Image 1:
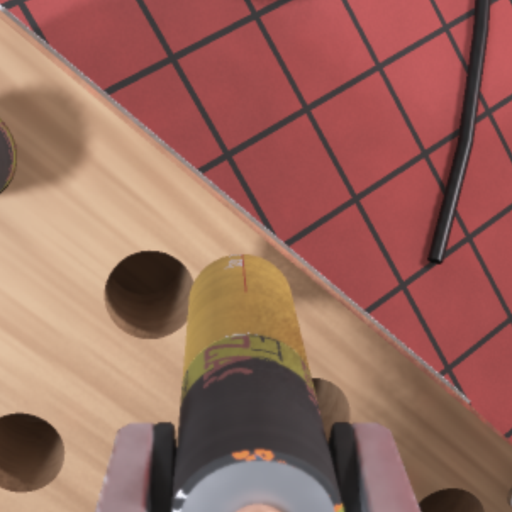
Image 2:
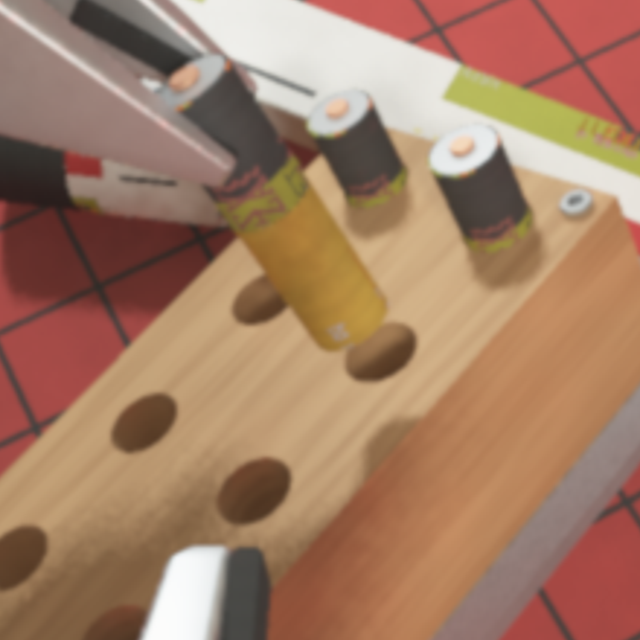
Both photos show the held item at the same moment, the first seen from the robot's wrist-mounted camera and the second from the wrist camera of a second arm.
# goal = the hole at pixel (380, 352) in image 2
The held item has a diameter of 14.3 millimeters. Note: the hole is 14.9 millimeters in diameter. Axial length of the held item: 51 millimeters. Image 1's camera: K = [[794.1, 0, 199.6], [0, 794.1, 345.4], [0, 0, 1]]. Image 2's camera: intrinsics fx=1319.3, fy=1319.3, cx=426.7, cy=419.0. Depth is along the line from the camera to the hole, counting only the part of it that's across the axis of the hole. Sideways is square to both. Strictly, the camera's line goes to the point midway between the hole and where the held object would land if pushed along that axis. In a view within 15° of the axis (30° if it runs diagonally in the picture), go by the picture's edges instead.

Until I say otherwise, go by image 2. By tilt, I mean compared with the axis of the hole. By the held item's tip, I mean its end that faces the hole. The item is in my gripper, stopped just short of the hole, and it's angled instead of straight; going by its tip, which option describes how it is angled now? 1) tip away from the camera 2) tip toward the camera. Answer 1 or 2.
2
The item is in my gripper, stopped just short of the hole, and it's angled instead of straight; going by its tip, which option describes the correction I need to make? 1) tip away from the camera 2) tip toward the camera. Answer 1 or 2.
1
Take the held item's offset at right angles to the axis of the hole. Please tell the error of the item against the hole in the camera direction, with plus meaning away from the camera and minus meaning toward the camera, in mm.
-12 mm
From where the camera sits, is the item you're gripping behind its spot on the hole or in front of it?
In front
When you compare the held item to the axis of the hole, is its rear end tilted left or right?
left
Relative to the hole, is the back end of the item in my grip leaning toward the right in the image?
No
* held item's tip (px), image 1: (240, 302)
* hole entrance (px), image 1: (150, 295)
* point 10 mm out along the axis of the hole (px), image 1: (152, 312)
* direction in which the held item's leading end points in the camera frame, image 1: [0.02, -0.42, 0.91]
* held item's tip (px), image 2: (352, 323)
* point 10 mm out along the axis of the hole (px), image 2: (359, 316)
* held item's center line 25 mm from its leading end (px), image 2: (275, 211)
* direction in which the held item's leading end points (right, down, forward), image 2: [0.45, 0.66, 0.60]
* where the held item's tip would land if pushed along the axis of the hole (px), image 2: (396, 395)
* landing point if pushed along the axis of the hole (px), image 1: (222, 270)
